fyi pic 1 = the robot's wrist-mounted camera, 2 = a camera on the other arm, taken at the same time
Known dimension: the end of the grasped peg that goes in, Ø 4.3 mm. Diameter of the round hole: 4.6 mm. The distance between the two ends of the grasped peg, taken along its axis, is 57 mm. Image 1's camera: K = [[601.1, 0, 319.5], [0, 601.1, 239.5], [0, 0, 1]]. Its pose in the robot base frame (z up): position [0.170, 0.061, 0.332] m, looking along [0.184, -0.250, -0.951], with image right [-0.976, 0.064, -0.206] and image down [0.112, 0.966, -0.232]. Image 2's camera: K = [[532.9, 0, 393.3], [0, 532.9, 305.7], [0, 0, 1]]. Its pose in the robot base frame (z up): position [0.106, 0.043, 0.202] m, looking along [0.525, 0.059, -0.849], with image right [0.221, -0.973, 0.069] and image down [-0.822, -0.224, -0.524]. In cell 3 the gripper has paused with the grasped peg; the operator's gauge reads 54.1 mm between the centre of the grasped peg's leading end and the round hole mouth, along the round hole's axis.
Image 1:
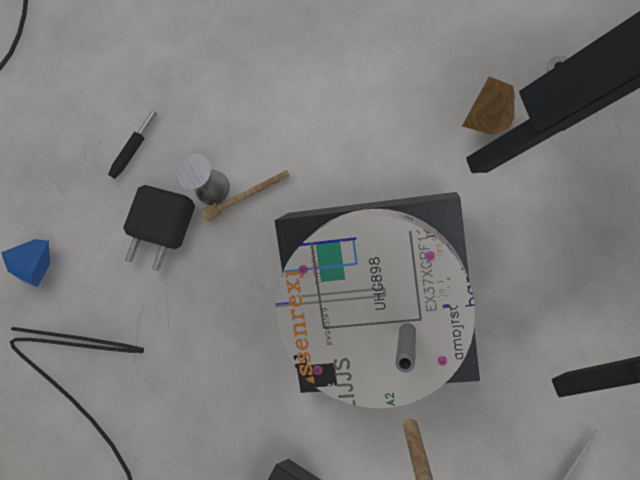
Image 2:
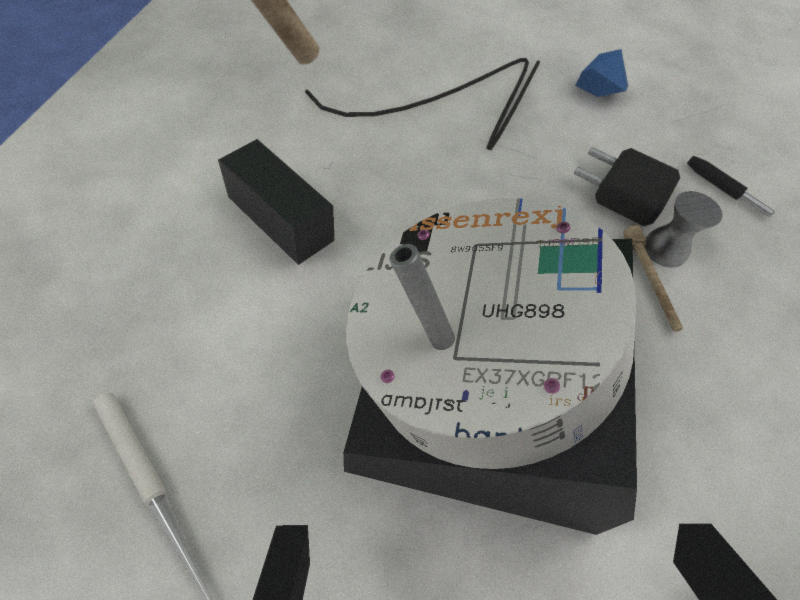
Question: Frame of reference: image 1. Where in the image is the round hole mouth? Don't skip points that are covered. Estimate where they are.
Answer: [405, 363]
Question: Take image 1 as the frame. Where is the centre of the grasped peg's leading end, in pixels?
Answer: [410, 424]
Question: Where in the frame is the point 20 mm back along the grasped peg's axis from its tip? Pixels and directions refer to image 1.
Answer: [421, 468]
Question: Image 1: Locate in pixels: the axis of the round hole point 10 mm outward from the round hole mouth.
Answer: [404, 373]
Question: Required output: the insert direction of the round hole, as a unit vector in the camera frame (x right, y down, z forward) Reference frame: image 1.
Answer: [0.16, -0.16, 0.97]
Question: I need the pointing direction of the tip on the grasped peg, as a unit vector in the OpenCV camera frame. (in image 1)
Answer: [0.00, -0.27, 0.96]
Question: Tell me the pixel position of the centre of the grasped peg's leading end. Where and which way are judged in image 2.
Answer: [310, 56]
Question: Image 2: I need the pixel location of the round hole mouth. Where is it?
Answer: [403, 254]
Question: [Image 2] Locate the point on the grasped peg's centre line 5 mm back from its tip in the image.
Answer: [291, 31]
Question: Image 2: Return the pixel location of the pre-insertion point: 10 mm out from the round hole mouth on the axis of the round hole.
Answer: [390, 226]
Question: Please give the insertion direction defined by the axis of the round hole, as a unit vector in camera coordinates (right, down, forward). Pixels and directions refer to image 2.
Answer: [0.31, 0.57, 0.76]
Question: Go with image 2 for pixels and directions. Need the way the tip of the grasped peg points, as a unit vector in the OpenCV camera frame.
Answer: [0.46, 0.44, 0.77]
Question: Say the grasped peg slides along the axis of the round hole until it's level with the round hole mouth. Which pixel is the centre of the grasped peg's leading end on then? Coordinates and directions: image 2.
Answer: [407, 264]
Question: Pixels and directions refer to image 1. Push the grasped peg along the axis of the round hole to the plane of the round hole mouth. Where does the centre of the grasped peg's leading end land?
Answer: [412, 358]
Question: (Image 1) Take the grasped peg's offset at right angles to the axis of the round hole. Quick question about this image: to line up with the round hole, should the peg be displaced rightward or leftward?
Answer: It should be displaced leftward.
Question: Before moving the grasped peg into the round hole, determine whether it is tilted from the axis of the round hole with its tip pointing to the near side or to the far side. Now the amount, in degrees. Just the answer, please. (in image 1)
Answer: Near side, 6.0 degrees
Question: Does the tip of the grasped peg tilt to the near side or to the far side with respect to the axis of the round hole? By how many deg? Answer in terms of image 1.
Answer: Near side, 6.0 degrees
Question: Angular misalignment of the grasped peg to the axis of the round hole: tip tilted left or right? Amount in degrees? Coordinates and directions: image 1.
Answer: Left, 9.7 degrees
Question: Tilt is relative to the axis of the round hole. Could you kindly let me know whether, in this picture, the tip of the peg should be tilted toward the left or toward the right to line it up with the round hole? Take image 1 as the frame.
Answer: The tip should be tilted toward the right.
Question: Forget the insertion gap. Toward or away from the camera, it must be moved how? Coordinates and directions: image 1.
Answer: Away from the camera
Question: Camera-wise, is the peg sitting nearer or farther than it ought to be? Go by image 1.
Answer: nearer
